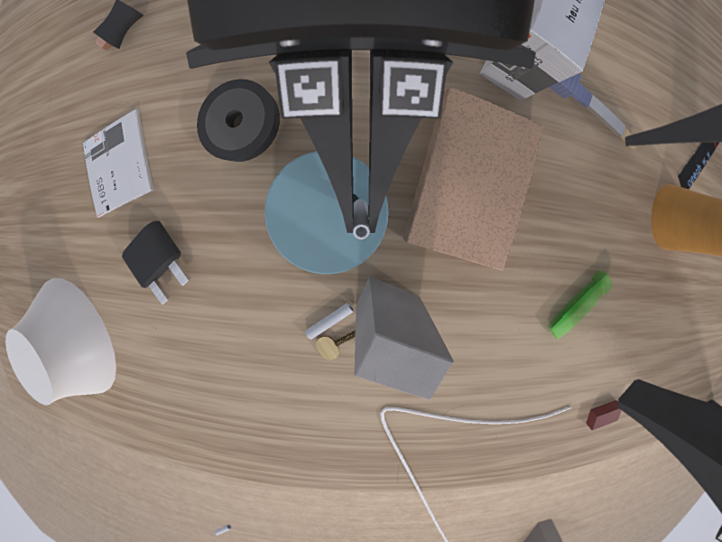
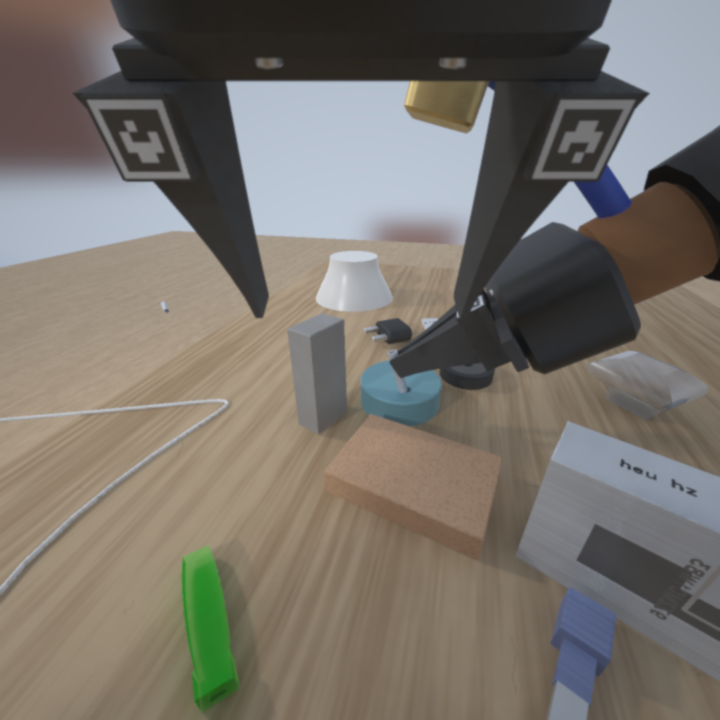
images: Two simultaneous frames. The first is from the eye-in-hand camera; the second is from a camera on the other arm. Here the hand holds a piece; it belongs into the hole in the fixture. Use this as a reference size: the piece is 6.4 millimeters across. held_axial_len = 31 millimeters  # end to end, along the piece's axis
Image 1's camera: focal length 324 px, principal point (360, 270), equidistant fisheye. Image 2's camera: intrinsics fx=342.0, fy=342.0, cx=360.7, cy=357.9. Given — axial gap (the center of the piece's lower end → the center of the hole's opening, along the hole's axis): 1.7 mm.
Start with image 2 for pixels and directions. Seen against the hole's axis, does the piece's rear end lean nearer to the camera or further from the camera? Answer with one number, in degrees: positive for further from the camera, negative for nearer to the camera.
1

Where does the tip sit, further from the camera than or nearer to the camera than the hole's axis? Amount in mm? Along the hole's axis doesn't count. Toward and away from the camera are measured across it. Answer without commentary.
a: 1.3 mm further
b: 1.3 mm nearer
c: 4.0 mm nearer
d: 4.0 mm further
c

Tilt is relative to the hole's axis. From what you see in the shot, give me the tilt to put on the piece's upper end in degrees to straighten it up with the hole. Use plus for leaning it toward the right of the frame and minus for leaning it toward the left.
16°

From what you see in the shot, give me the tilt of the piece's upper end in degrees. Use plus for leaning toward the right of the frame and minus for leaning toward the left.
-16°

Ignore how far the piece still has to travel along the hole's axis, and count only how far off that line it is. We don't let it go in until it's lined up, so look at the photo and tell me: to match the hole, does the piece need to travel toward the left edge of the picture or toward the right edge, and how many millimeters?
Toward the right edge, 2.6 mm

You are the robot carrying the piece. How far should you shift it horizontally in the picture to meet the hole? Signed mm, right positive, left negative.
+2.6 mm
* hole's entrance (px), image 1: (351, 200)
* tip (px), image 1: (360, 205)
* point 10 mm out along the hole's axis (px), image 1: (351, 201)
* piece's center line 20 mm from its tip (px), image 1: (360, 221)
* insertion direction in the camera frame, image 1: [0.00, -0.25, 0.97]
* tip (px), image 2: (403, 390)
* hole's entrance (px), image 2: (406, 389)
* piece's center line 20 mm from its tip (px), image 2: (396, 366)
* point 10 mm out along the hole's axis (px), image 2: (407, 377)
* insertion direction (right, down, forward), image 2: [0.01, 0.87, 0.49]
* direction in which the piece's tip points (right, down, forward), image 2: [0.28, 0.86, 0.42]
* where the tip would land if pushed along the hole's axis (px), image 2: (403, 392)
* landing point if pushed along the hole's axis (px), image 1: (360, 205)

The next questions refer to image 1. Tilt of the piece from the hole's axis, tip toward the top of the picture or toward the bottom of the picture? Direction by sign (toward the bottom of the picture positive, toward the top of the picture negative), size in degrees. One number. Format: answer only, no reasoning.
-16

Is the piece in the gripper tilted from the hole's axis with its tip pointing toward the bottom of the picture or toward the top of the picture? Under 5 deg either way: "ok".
up

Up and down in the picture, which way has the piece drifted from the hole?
Down
